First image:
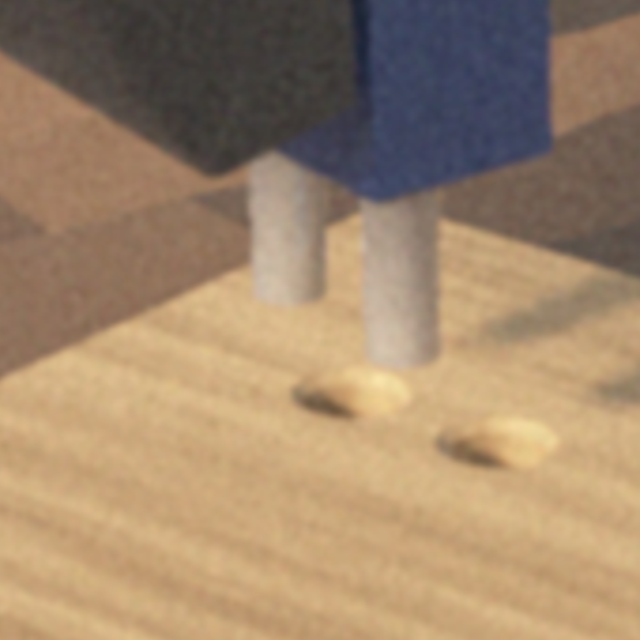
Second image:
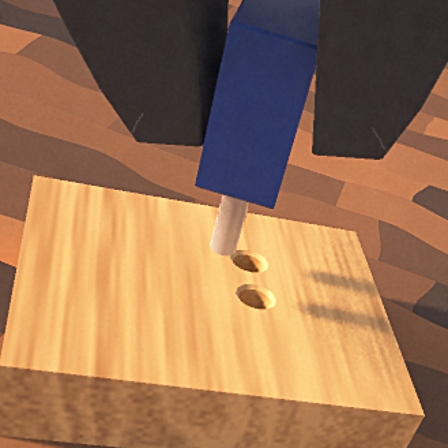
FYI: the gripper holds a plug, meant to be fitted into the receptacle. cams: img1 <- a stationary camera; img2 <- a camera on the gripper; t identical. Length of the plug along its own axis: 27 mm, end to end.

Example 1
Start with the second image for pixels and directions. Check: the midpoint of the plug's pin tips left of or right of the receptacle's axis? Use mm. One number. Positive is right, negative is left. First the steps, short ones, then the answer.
Bottom at (228,232), receptacle at (252,278)
Gap along the axis ≈ 6.0 mm
Pushed straight in, it lands at (217,271)
Its miss has a component of 35.7 px left
Scale that way ≈ 7.67 px/mm
Offset = 35.7 / 7.67 = 4.7 mm
Answer: -4.7
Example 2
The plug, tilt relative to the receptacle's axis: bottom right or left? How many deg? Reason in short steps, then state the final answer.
Bottom at (228,232)
20 mm back along its center line: (268,74)
If it were straight, that would be at (271,75)
The difference has a component of 3.1 px left
At about 9.24 px/mm, that's 3.1 / 9.24 = 0.3 mm
Its back end leans asin(0.3 / 20) = 1° that way, so its bottom points right
Answer: Right, 1 degree
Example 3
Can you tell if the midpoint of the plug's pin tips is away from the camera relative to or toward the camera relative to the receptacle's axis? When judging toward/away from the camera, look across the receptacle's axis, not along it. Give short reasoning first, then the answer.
The second image: bottom at (228,232), receptacle at (252,278)
The first image: bottom at (346,321), receptacle at (422,418)
Let g be the gap along the axis, d the offset away from the second image's camera, and s the offset to the right in the second image
s ≈ -4.7 mm
In the second image it looks 4.5 mm out along the axis: 0.84 g + 0.54 d + 0.01 s = 4.5
In the first image it looks -3.1 mm across the axis (right is positive): -0.59 d + 0.8 s = -3.1
Solving: g = 6.1 mm, d = -1.1 mm
Answer: Toward
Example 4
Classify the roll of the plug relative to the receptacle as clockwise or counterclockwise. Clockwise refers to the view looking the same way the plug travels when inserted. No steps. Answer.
Clockwise
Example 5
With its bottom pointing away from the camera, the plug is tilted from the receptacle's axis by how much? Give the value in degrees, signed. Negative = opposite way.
0
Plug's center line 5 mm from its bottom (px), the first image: (343,211)
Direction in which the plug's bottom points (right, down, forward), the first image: [0.05, 0.96, 0.26]
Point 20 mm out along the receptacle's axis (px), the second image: (297,136)
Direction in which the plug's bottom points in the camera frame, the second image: [-0.23, 0.72, 0.65]
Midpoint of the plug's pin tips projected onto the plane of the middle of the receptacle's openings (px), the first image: (348,452)
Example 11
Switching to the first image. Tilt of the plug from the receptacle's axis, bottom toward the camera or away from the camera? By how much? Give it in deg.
Away, 1 degree
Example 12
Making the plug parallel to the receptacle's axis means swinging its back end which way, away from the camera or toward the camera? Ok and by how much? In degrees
Away, 1 degree
